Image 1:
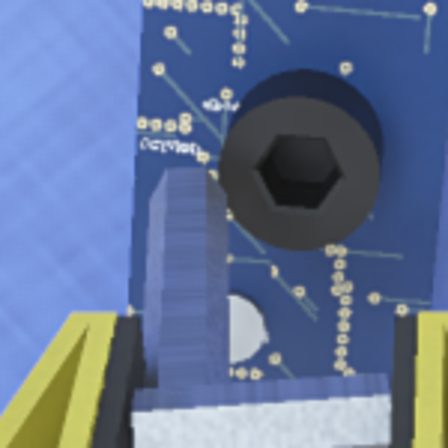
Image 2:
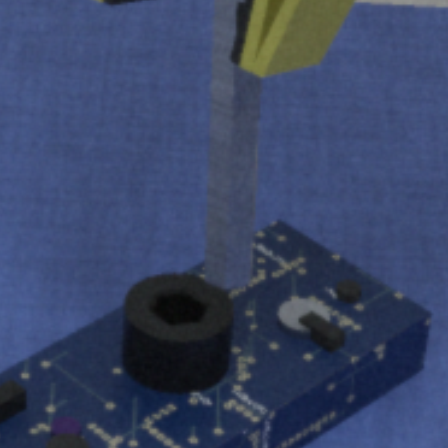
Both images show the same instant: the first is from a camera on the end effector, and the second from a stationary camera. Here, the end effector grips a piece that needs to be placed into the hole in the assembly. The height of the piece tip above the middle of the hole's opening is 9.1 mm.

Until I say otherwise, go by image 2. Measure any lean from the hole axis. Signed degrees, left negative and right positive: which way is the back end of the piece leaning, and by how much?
-2.0°
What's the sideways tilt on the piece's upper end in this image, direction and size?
Left, 2.0°
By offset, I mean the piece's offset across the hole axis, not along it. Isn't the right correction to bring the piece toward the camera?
No
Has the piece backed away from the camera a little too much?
No
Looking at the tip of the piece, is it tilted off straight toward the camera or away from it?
Toward
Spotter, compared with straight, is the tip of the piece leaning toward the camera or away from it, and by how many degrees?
Toward the camera, 7.4°
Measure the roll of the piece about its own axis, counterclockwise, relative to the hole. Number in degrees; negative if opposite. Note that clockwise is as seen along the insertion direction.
6.9
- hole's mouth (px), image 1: (298, 175)
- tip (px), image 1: (188, 195)
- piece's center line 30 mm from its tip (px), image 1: (185, 378)
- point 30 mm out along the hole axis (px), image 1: (267, 313)
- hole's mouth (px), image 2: (178, 306)
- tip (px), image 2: (228, 279)
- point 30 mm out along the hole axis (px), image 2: (193, 96)
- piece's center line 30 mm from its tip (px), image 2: (238, 40)
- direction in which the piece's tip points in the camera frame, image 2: [0.01, 0.90, 0.44]
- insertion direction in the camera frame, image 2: [-0.01, 0.83, 0.56]
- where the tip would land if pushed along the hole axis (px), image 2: (222, 340)
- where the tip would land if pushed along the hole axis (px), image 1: (201, 159)
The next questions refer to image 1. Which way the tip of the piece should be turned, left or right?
It should be turned to the right.
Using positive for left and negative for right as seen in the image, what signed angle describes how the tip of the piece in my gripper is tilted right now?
7.1°
